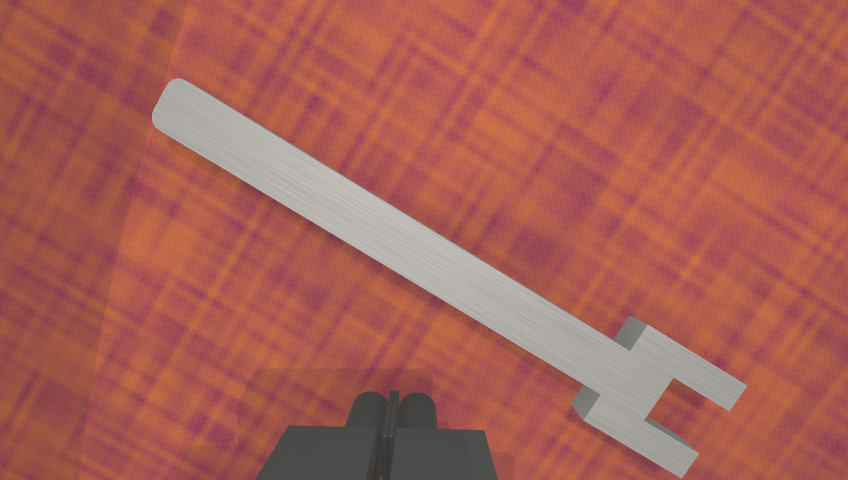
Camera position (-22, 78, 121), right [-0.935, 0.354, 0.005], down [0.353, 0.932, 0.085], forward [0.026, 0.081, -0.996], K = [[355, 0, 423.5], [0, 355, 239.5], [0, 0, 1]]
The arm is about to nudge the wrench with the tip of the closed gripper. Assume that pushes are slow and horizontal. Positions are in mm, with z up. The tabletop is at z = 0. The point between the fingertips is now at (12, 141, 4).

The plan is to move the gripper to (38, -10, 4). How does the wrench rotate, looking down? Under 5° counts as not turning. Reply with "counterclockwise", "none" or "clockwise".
clockwise

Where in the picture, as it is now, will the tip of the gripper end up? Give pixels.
(144, 13)

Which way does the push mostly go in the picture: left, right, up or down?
up

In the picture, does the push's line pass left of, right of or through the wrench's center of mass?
Left of it

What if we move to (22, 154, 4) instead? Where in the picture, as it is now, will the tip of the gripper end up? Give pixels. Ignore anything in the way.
(382, 459)

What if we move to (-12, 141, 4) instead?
(461, 390)
